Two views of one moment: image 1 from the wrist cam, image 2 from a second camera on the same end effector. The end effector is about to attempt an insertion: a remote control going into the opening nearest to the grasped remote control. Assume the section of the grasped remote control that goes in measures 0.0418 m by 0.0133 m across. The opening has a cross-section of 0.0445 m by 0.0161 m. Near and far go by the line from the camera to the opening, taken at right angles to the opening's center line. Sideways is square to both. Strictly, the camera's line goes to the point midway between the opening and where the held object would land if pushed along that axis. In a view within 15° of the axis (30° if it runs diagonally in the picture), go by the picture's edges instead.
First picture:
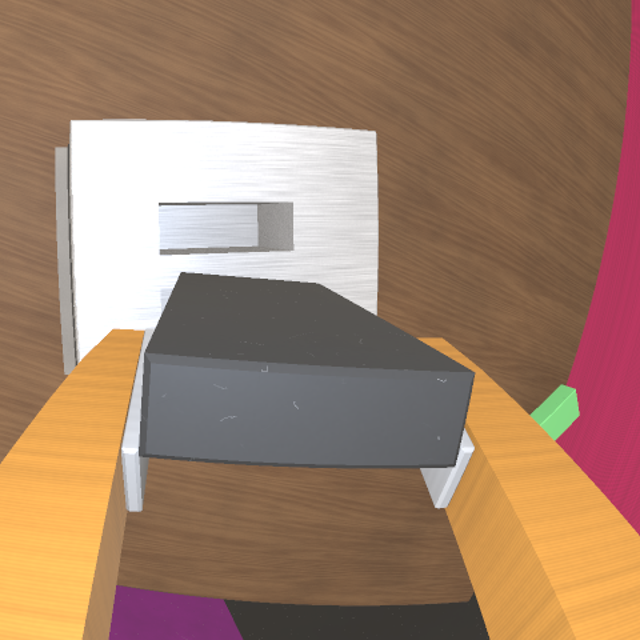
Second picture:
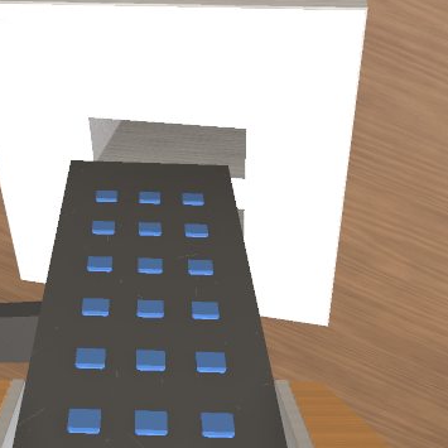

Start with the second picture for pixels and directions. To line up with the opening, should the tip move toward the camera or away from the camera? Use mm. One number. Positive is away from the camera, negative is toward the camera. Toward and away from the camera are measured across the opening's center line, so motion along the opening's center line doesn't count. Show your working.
The second picture: tip at (148, 181), opening at (165, 147)
The first picture: tip at (248, 299), opening at (230, 310)
Let g be the gap along the axis, d the offset away from the second picture's camera, and s the offset to the right in the second picture
s ≈ -0.5 mm
In the second picture it looks 10.3 mm out along the axis: 0.56 g + 0.83 d = 10.3
In the first picture it looks -5.6 mm across the axis (down is positive): -0.99 d + 0.12 s = -5.6
Solving: g = 10.1 mm, d = 5.6 mm
=> -5.6
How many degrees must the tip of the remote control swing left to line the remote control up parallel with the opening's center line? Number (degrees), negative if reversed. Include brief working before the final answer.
Tip at (148, 181)
50 mm back along its center line: (148, 322)
If it were straight, that would be at (86, 317)
The difference has a component of 58.4 px right
At about 4.95 px/mm, that's 58.4 / 4.95 = 11.8 mm
Its back end leans asin(11.8 / 50) = 14° that way, so its tip points left
=> -14
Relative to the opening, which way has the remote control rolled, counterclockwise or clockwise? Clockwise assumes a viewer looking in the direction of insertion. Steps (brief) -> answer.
Across its tip, its midline runs from (75, 179) to (221, 184)
Matched to the opening, that would run from (75, 185) to (222, 177)
So it's rolled about 6° clockwise
=> Clockwise
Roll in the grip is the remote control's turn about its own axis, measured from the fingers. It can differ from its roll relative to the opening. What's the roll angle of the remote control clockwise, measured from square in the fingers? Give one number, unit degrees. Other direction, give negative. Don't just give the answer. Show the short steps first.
Across its tip, its midline runs from (75, 179) to (221, 184)
Square in the fingers, that would run from (75, 181) to (222, 181)
So it's rolled about 2° clockwise
=> 2
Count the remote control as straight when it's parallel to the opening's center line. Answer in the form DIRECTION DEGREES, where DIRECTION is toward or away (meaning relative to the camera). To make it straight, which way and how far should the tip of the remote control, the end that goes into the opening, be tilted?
toward 6
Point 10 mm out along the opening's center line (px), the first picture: (239, 315)
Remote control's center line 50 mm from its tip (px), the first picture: (267, 333)
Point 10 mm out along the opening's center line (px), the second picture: (157, 166)
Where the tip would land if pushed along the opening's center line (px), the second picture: (157, 161)
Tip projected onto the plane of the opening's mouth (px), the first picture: (237, 294)
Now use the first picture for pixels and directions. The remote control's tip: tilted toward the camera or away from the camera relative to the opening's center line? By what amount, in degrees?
Away, 13 degrees
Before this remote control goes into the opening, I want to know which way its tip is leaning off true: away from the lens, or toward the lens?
Away from the lens
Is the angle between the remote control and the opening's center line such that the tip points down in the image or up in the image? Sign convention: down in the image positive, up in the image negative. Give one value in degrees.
-7
